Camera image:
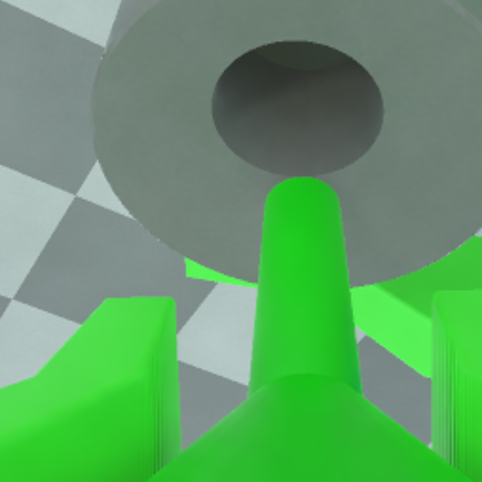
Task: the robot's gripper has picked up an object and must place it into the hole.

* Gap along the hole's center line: 4.6 mm
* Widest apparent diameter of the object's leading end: 75 px
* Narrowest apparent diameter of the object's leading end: 59 px
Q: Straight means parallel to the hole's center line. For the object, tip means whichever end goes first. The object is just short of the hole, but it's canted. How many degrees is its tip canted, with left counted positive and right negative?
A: +3°
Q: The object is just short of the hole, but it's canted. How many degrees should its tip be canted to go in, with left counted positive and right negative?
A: -3°
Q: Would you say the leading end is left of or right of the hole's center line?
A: Right
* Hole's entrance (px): (297, 112)
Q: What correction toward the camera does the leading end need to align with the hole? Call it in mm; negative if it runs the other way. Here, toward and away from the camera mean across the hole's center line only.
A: 10.7
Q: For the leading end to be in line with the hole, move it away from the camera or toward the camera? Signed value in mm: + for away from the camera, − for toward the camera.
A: -10.7
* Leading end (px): (302, 207)
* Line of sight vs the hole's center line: 38 degrees
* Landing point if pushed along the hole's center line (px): (304, 181)
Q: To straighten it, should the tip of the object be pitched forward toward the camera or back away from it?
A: The tip should be pitched forward toward the camera.
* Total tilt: 6 degrees
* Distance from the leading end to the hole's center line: 10.8 mm
